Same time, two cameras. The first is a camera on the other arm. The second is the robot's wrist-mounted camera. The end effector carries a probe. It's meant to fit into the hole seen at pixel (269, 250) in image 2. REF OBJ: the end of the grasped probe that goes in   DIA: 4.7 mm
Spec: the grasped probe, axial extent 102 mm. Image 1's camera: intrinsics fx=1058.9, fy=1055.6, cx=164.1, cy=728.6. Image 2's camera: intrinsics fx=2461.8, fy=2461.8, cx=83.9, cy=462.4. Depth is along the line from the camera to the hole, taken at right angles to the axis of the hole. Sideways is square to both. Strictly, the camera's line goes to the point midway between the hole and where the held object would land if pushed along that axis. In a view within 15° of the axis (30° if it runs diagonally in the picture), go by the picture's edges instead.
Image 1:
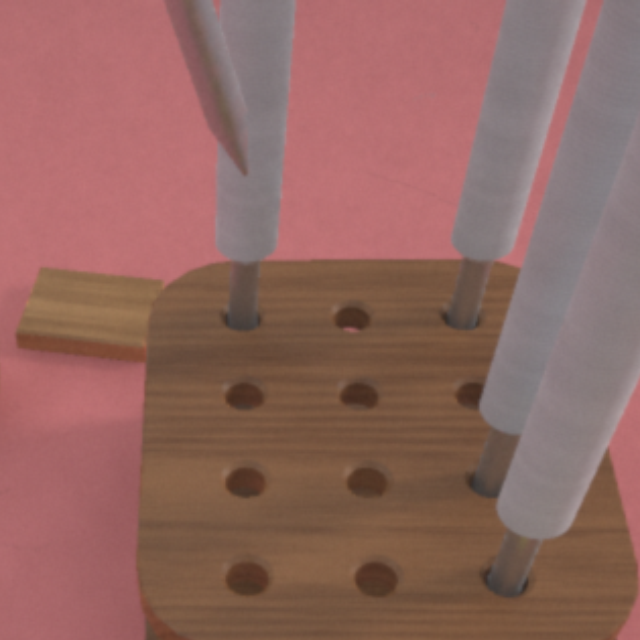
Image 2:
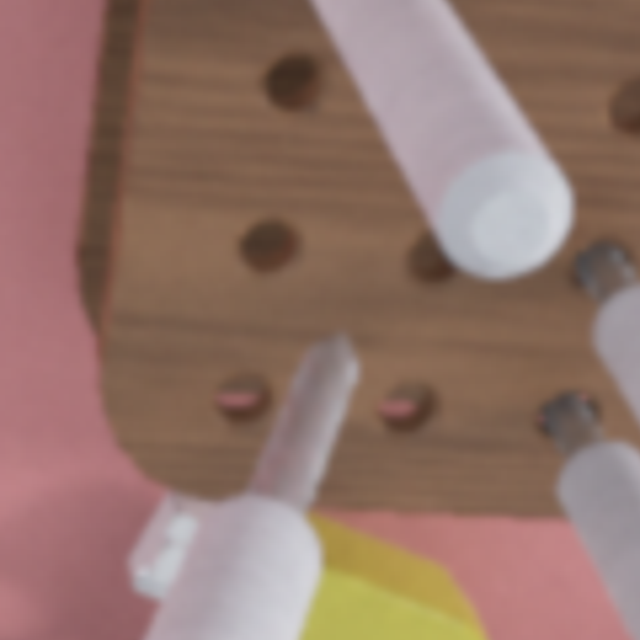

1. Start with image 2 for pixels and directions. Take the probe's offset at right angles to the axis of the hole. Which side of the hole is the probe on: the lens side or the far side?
the lens side

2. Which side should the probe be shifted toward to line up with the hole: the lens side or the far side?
the far side

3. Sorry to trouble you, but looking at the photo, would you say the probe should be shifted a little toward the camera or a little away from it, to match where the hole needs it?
away

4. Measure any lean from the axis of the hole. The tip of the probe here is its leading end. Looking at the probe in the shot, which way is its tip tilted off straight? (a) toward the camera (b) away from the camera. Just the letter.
b

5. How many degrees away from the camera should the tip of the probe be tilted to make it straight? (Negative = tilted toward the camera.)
-9.9°

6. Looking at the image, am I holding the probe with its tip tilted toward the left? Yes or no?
No

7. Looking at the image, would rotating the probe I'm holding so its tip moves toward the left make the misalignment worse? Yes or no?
No

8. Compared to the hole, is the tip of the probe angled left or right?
Right.
